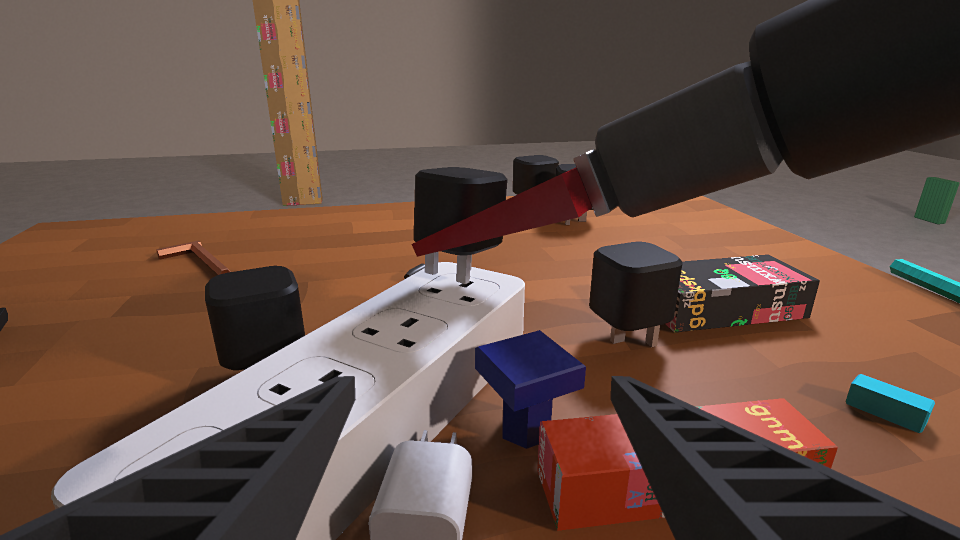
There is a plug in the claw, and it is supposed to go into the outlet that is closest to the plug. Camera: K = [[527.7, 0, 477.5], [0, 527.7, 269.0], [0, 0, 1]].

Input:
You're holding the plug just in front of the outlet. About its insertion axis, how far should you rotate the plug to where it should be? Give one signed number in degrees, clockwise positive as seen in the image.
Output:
-4°
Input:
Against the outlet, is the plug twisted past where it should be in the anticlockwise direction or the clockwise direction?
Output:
clockwise
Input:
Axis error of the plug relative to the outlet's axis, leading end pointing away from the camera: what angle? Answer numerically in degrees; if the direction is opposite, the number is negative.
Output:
-5
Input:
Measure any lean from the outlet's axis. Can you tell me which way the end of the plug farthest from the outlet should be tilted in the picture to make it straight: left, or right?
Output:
Left
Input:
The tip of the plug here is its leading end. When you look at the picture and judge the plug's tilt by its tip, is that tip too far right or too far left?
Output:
The tip is too far left.
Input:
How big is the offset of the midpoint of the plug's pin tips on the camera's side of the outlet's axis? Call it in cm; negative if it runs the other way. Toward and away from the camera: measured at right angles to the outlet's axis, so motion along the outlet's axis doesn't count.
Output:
-0.10
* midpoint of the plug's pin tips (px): (456, 274)
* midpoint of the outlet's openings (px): (459, 288)
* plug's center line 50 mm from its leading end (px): (461, 186)
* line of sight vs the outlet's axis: 65 degrees
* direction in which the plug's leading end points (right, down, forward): [-0.06, 0.95, 0.30]
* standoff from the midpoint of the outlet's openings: 0.86 cm
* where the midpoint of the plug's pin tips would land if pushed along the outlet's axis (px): (457, 287)
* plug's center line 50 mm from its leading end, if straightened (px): (455, 187)
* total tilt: 6 degrees
